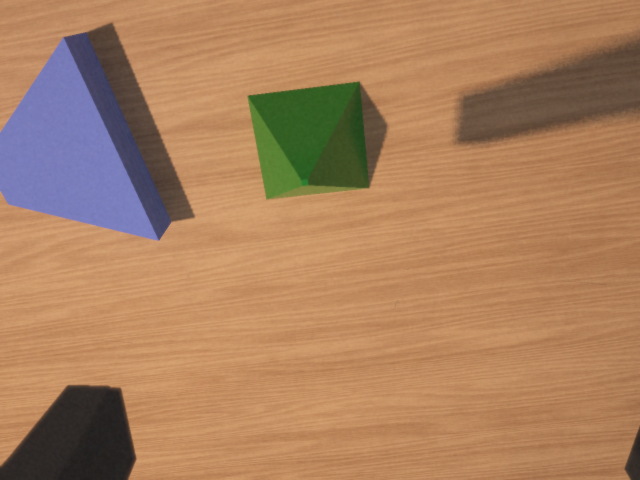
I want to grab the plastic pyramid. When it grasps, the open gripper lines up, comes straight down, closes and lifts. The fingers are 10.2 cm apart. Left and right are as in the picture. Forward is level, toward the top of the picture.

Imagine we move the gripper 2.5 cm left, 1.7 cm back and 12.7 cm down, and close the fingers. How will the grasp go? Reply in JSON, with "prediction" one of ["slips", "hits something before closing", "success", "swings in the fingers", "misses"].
{"prediction": "misses"}

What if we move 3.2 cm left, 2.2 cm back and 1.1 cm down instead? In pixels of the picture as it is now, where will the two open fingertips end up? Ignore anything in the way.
(30, 455) and (454, 463)
